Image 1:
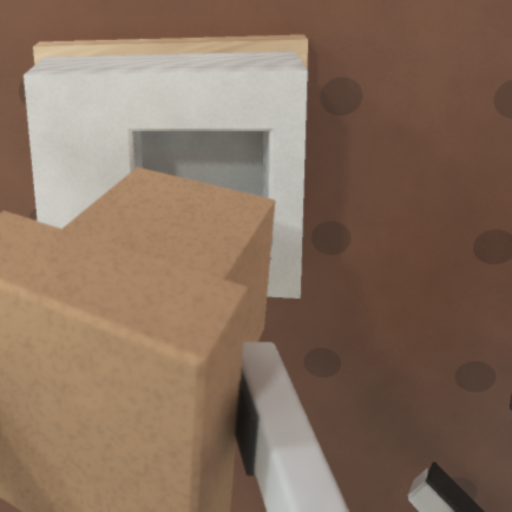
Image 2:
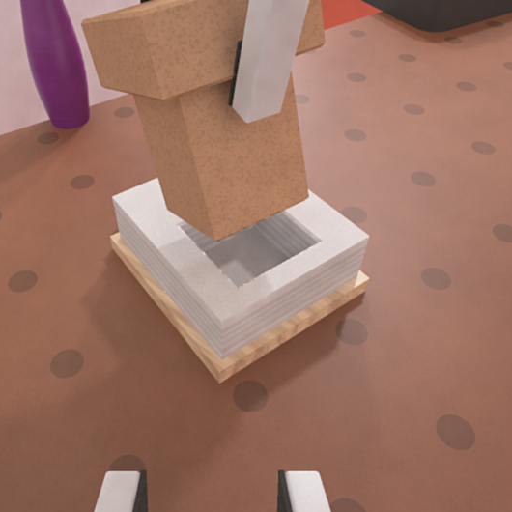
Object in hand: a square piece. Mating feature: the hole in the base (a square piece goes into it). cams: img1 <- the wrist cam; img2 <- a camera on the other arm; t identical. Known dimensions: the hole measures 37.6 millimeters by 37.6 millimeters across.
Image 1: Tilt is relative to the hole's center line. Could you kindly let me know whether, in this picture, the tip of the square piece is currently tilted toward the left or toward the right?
The tip is tilted toward the right.

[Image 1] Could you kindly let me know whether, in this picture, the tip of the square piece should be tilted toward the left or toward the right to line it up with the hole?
The tip should be tilted toward the left.

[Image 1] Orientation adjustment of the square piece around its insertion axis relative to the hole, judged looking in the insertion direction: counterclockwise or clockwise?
counterclockwise

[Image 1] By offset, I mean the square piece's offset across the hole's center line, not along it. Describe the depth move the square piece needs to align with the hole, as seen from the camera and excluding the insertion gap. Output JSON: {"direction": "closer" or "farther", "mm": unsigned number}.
{"direction": "closer", "mm": 6.4}
